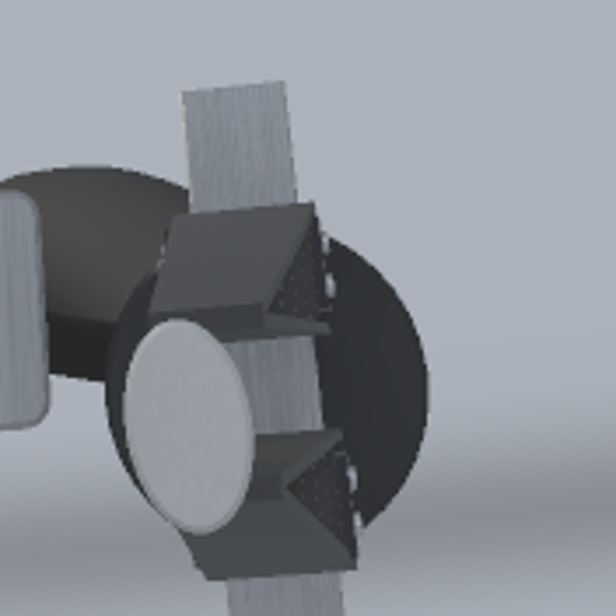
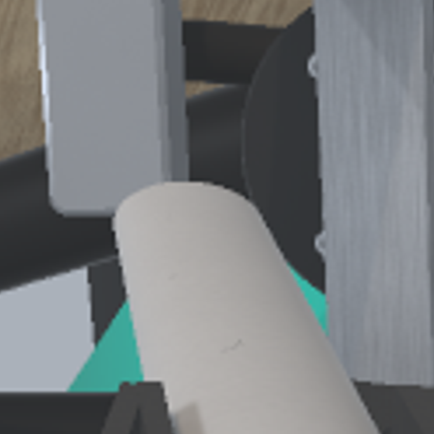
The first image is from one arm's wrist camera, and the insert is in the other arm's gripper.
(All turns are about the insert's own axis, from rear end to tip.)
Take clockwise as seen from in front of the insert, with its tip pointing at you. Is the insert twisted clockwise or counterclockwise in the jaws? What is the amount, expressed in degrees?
Counterclockwise, 4°
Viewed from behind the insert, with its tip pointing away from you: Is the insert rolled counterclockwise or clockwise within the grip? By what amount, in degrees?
Clockwise, 4°
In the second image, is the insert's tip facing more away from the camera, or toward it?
Away
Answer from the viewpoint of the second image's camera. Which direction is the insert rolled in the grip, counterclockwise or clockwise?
Clockwise
